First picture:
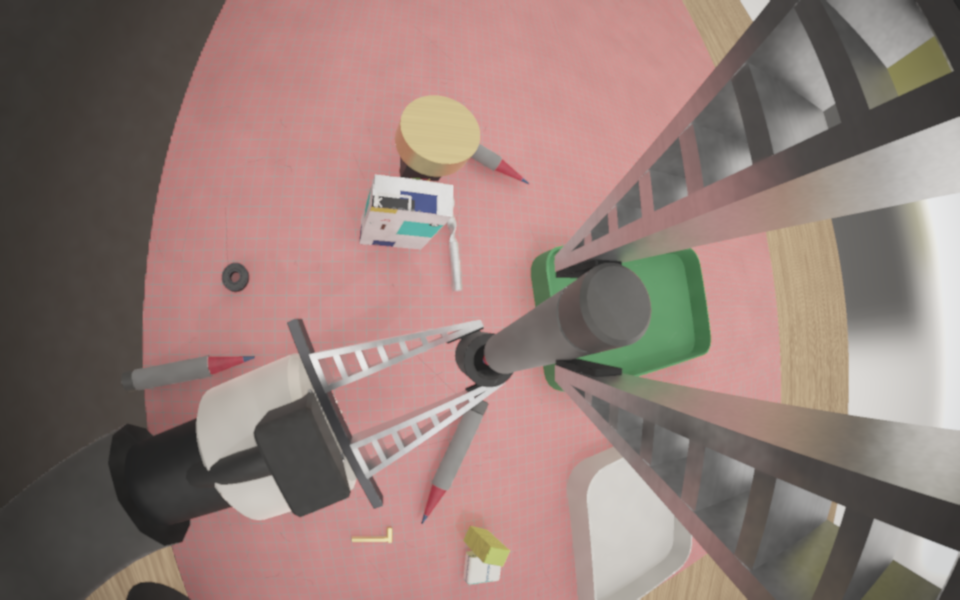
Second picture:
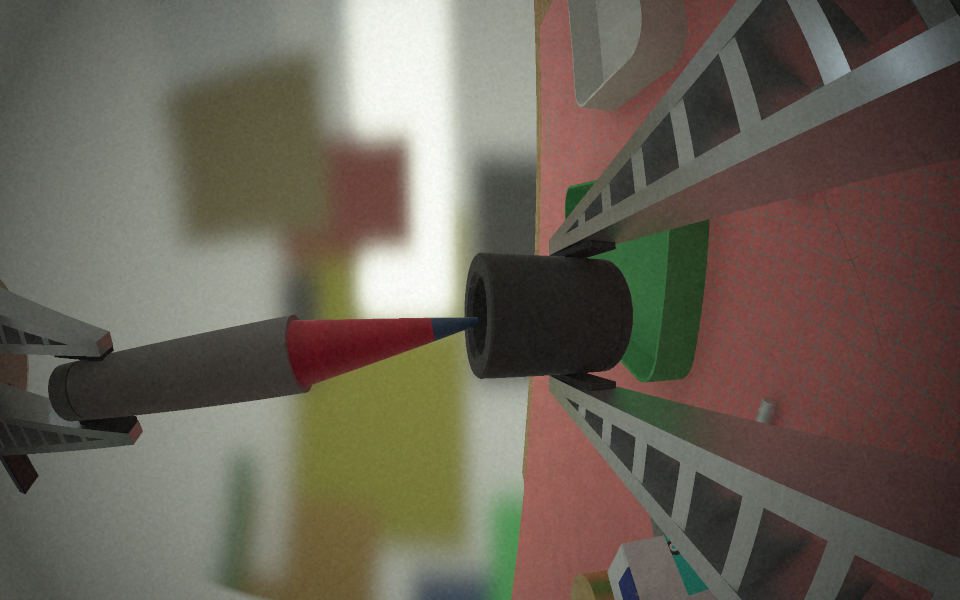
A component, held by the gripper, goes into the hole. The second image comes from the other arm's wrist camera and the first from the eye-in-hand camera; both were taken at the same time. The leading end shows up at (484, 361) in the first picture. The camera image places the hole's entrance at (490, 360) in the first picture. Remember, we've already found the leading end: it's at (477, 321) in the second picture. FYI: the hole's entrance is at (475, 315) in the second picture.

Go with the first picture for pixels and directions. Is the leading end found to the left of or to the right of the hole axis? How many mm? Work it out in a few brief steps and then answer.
Leading end at (484, 361), hole at (490, 360)
Gap along the axis ≈ 0.3 mm
Pushed straight in, it lands at (484, 361)
Its miss has a component of 6.5 px left
Scale that way ≈ 2.08 px/mm
Offset = 6.5 / 2.08 = 3.1 mm
Answer: 3.1 mm left
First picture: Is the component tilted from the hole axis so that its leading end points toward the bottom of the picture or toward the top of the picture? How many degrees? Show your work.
Leading end at (484, 361)
50 mm back along its center line: (515, 348)
If it were straight, that would be at (516, 377)
The difference has a component of 28.6 px toward the top of the picture
At about 2.92 px/mm, that's 28.6 / 2.92 = 9.8 mm
Its tail end leans asin(9.8 / 50) = 11° that way, so its leading end points toward the bottom of the picture
Answer: 11° down
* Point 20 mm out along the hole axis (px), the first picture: (502, 365)
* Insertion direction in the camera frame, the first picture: [-0.20, 0.03, 0.98]
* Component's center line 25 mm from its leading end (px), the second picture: (353, 344)
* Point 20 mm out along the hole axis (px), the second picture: (377, 315)
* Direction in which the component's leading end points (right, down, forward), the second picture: [0.97, -0.18, 0.16]
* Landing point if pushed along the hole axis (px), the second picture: (479, 321)
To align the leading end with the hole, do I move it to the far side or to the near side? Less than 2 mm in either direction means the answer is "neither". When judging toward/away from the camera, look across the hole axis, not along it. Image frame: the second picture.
Far side
